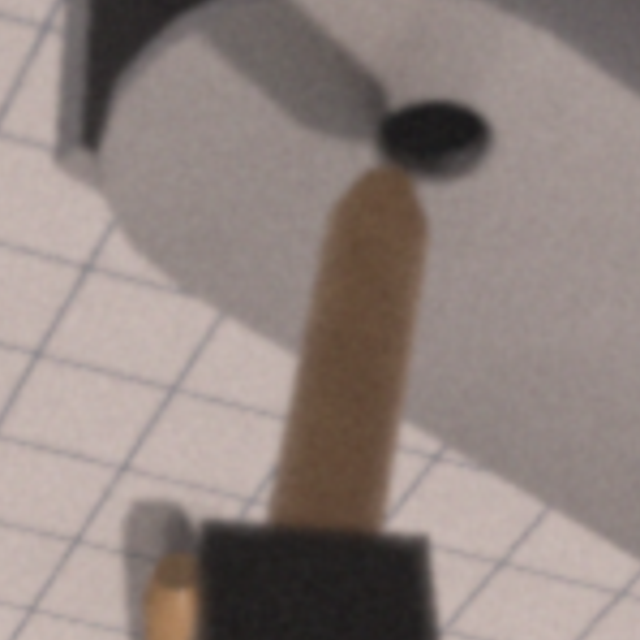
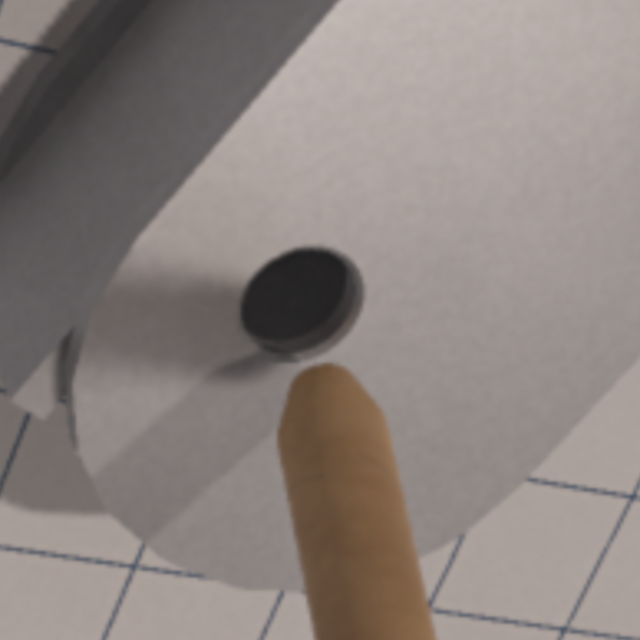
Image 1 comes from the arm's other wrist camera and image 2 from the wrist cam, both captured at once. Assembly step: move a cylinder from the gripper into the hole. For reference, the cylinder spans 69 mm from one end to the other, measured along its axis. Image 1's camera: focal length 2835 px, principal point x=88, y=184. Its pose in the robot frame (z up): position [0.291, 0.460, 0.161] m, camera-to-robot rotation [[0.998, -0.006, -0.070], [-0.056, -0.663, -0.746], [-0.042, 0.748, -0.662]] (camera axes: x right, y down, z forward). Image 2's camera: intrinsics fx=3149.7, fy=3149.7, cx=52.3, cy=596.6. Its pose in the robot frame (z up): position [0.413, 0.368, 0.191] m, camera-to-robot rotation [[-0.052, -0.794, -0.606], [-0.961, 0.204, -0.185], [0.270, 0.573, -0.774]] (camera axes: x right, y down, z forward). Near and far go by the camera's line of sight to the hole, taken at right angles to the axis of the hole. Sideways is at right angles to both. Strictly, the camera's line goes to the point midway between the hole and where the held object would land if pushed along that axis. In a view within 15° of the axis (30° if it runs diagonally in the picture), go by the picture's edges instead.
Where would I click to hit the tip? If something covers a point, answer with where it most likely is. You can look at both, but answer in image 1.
x=384, y=192
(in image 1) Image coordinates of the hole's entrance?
x=433, y=142
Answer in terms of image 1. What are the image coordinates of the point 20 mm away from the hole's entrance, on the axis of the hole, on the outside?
x=445, y=365
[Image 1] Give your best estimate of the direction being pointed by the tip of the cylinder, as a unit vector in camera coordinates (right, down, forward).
[0.19, -0.59, 0.78]
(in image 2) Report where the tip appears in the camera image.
x=322, y=389
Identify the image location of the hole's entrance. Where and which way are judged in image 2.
x=300, y=305
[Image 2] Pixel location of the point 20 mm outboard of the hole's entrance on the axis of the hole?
x=409, y=469
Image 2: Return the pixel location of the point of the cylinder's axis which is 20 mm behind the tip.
x=368, y=606
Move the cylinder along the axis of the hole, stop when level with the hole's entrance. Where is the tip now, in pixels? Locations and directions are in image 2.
x=298, y=351
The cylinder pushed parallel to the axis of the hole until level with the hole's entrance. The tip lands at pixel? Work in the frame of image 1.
x=383, y=141
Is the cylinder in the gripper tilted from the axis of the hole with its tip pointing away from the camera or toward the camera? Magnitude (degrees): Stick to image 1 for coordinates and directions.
Away, 12°
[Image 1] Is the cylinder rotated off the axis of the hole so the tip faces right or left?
Right
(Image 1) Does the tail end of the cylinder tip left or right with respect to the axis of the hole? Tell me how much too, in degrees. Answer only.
Left, 7°
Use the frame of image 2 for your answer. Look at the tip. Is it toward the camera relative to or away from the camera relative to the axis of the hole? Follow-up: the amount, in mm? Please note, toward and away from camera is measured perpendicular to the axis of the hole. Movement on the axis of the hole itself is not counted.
Away, 3 mm
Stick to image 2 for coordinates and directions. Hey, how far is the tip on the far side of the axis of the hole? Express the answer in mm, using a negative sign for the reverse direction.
3
